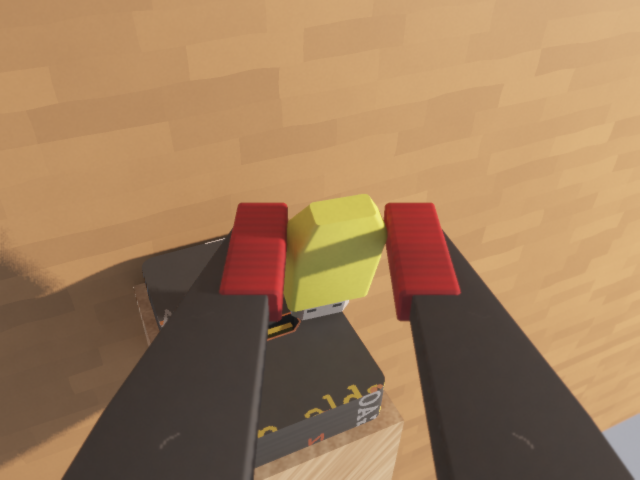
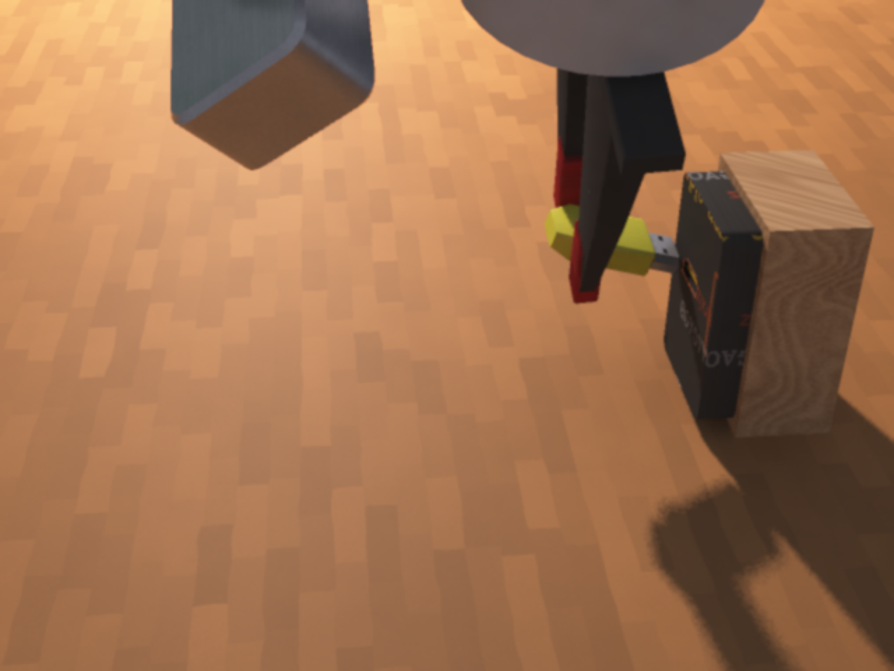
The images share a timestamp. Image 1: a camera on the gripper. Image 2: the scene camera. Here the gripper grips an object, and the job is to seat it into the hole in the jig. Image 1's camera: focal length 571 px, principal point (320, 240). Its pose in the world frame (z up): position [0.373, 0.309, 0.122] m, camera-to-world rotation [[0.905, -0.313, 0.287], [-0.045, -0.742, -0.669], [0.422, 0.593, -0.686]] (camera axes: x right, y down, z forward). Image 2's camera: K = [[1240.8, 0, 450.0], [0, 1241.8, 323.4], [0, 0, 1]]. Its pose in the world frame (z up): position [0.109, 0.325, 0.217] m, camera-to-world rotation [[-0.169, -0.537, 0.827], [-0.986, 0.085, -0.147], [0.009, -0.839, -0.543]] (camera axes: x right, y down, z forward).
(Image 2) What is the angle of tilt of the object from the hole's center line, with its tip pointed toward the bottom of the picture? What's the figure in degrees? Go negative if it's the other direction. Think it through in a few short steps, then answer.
Tip at (673, 253)
30 mm back along its center line: (577, 234)
If it were straight, that would be at (571, 257)
The difference has a component of 22.7 px toward the top of the picture
At about 3.49 px/mm, that's 22.7 / 3.49 = 6.5 mm
Its back end leans asin(6.5 / 30) = 13° that way, so its tip points toward the bottom of the picture
Final answer: 13
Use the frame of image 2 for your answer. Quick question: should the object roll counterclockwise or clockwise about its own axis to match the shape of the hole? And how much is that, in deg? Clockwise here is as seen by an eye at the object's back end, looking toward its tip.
counterclockwise, 7°
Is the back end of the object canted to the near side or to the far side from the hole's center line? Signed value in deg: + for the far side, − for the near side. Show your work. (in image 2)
If it were straight, the object would be seen about 75° from end-on
It's seen about 66° from end-on
Its back end leans 75 - 66 = 9° to the near side, so its tip points to the far side
Final answer: -9
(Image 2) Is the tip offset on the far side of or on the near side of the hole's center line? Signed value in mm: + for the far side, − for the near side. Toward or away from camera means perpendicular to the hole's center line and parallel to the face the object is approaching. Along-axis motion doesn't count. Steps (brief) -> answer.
Image 2: tip at (673, 253), hole at (690, 276)
Image 1: tip at (319, 308), hole at (269, 329)
Let g be the gap along the axis, d the offset away from image 2's camera, and s the offset downward in image 2
s ≈ -6.6 mm
In image 2 it looks 4.7 mm out along the axis: 0.96 g + 0.27 d = 4.7
In image 1 it looks 12.1 mm across the axis (right is positive): 0.65 d - 0.76 s = 12.1
Solving: g = 1.8 mm, d = 10.9 mm
Final answer: 10.9
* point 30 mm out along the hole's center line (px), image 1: (264, 228)
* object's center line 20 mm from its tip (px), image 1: (330, 263)
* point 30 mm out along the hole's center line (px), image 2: (585, 280)
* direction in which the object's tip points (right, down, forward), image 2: [0.95, 0.17, 0.25]
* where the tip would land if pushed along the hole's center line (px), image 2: (679, 253)
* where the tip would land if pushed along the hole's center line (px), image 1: (319, 313)
